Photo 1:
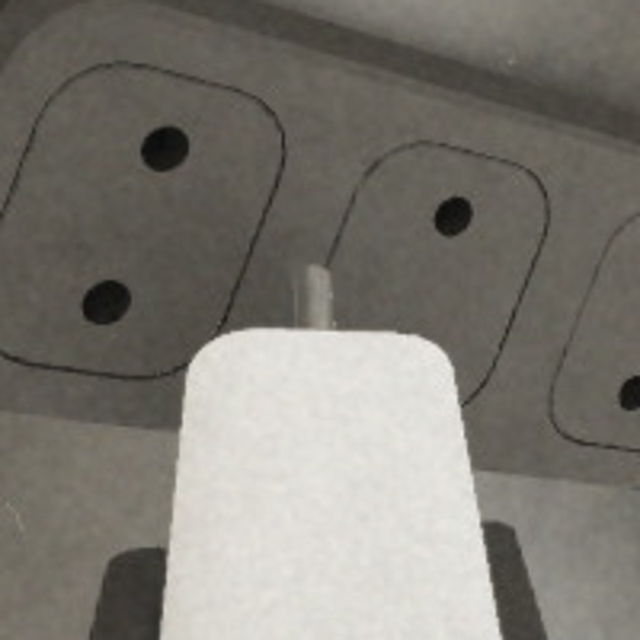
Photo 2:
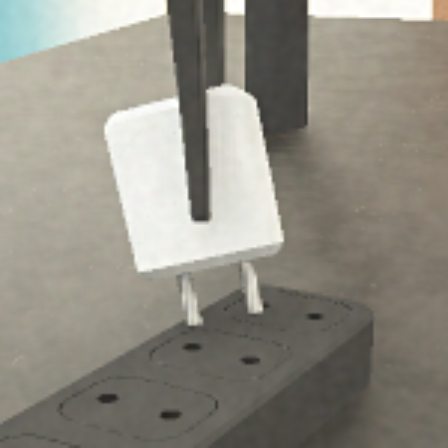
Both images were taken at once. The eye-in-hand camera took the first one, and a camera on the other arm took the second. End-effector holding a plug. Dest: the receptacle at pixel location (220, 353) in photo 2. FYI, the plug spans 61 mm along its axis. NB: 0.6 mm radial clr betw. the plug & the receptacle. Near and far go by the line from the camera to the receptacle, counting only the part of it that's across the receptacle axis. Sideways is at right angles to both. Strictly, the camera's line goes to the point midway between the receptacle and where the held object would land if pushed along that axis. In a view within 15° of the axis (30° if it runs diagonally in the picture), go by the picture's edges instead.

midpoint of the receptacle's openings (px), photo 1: (427, 284)
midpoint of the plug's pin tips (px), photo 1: (303, 337)
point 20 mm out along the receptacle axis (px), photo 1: (498, 376)
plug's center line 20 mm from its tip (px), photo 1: (307, 490)
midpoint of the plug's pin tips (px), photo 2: (225, 320)
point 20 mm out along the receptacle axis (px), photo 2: (219, 284)
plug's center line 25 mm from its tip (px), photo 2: (206, 233)
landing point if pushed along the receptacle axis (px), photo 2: (225, 330)
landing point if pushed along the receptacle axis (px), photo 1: (296, 323)

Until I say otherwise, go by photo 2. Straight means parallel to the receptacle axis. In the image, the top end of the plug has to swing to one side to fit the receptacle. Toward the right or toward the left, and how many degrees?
Toward the right, 11°

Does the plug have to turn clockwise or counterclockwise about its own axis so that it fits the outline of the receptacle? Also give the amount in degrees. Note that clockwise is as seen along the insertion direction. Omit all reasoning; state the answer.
18° clockwise

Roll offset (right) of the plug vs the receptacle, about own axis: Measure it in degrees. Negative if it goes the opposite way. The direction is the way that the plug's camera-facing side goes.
18

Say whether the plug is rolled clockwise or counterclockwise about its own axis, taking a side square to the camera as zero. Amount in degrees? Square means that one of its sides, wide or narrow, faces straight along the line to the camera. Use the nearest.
16° clockwise

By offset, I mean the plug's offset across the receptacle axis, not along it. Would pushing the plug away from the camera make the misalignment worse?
Yes

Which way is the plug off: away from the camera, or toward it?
away

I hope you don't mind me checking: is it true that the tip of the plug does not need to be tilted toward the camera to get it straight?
Yes

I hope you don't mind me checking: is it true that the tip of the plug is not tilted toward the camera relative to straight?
No

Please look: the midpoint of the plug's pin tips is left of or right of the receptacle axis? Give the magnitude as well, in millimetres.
2 mm right

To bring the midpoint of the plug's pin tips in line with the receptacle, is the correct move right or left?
left

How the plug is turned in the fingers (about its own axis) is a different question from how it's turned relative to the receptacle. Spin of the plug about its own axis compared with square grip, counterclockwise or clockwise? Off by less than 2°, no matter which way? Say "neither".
clockwise
